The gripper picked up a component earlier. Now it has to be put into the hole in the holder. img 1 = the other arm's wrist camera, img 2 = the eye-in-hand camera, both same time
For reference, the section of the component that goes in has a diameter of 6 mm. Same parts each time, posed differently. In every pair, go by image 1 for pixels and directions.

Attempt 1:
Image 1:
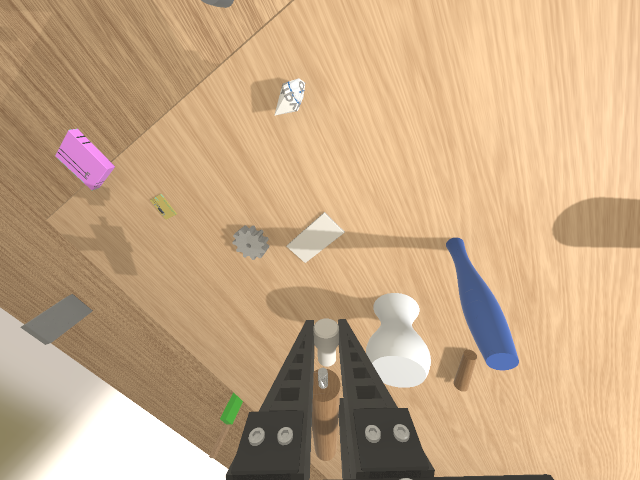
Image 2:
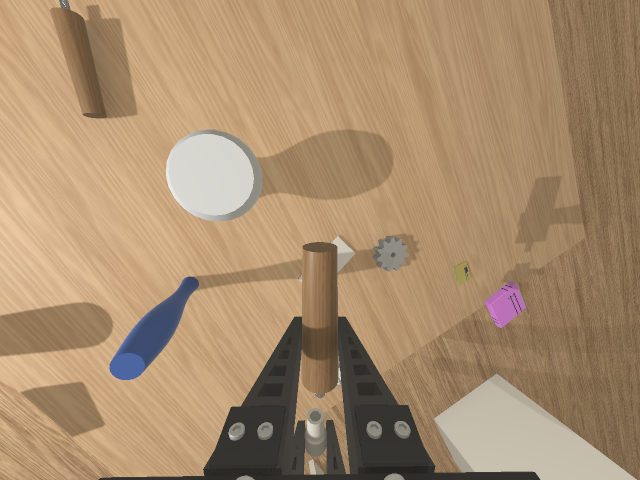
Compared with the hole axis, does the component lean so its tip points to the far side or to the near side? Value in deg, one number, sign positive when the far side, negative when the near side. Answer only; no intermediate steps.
0
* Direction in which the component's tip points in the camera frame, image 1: [-0.02, -0.88, -0.47]
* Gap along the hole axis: 14.3 mm

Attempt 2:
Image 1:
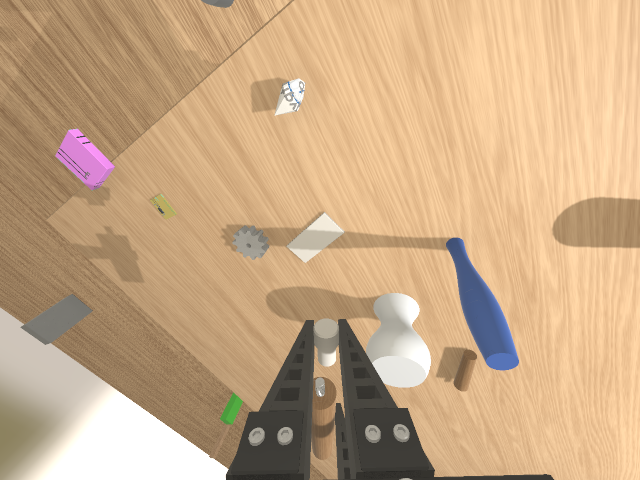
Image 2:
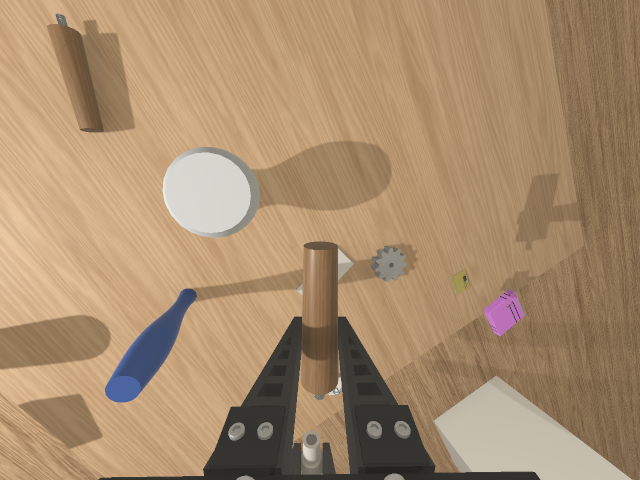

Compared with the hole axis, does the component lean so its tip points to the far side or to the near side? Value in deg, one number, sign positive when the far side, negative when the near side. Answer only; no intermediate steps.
-2
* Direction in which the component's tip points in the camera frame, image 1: [-0.02, -0.87, -0.50]
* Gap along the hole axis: 27.4 mm
